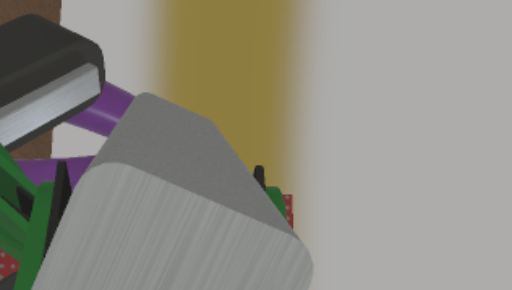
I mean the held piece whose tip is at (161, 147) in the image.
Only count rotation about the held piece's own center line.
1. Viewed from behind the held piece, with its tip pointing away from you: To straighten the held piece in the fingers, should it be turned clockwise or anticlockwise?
Anticlockwise
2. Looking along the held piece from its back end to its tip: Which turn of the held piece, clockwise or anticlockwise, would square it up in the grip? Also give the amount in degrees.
Anticlockwise, 22°
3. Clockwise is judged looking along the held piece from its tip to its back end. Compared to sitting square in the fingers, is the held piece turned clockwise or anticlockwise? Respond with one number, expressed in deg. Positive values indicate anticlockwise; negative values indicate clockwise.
22
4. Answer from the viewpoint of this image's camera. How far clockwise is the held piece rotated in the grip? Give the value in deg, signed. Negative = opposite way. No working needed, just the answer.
22
